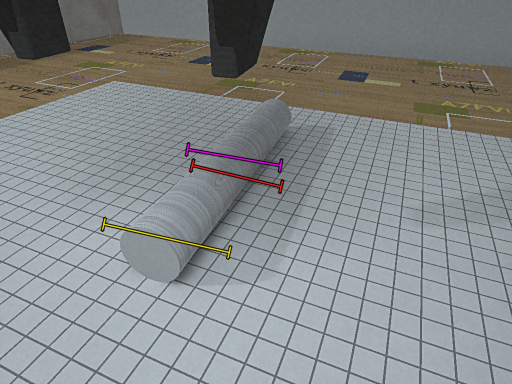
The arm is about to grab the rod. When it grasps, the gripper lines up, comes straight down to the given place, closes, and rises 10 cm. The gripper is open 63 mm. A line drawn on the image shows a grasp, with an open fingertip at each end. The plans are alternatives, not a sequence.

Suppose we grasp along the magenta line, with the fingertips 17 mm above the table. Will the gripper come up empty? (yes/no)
no

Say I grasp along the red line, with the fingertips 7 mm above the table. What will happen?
It's held firmly, and lifts cleanly.

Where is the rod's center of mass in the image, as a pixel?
(233, 162)
